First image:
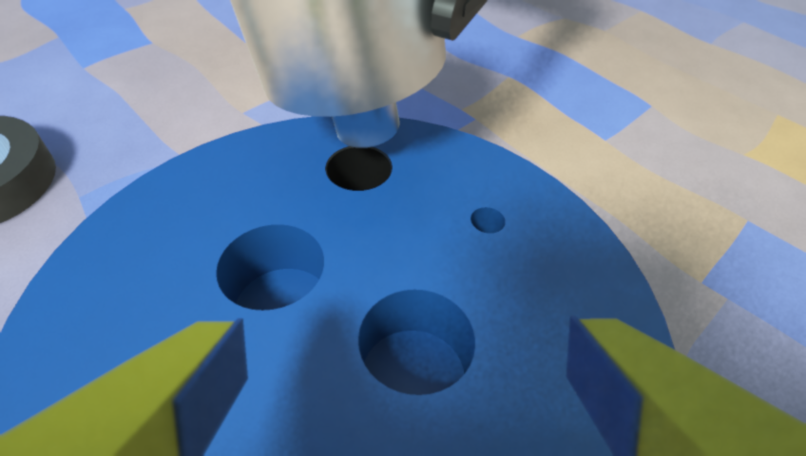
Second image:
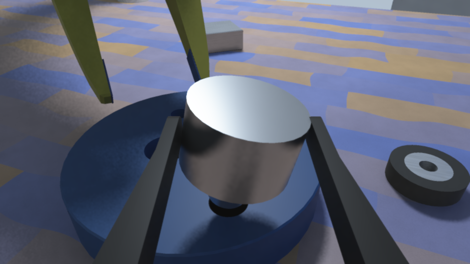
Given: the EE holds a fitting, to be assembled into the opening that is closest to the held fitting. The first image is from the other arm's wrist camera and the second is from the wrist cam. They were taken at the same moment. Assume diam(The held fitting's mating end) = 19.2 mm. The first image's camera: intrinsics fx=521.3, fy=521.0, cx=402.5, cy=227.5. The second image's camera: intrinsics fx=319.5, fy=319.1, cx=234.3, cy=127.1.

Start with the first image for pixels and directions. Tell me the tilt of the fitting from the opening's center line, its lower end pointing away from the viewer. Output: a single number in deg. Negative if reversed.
-6

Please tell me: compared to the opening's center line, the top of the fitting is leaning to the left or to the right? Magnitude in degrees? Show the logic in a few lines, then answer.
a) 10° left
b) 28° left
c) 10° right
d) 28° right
Lower end at (368, 129)
30 mm back along its center line: (346, 33)
If it were straight, that would be at (366, 36)
The difference has a component of 19.3 px to the left
At about 3.89 px/mm, that's 19.3 / 3.89 = 5.0 mm
Its top leans asin(5.0 / 30) = 10° that way, so its lower end points to the right
So: a

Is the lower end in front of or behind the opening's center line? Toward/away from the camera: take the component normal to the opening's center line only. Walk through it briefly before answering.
The first image: lower end at (368, 129), opening at (358, 167)
The second image: lower end at (226, 194), opening at (228, 201)
Let g be the gap along the axis, d the offset away from the first image's camera, and s the offset to the right in the first image
s ≈ 3.4 mm
In the first image it looks 11.0 mm out along the axis: 0.73 g + 0.68 d - 0.01 s = 11.0
In the second image it looks 3.5 mm out along the axis: 0.69 g - 0.64 d - 0.34 s = 3.5
Solving: g = 10.9 mm, d = 4.5 mm
So: behind
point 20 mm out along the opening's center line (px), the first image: (356, 114)
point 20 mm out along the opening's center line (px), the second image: (228, 172)
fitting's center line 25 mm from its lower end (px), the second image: (236, 154)
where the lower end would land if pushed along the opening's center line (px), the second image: (226, 209)
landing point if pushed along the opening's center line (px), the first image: (369, 157)

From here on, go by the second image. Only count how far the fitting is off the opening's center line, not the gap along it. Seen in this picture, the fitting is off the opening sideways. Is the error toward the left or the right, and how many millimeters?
Toward the left, 0.9 mm

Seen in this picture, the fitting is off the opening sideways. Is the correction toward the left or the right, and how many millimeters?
Toward the right, 0.9 mm

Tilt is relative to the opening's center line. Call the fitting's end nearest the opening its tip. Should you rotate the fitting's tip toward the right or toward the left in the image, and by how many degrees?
Toward the right, 11°

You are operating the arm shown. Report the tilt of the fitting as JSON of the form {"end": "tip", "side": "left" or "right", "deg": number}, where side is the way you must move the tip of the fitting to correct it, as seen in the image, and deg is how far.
{"end": "tip", "side": "right", "deg": 11}
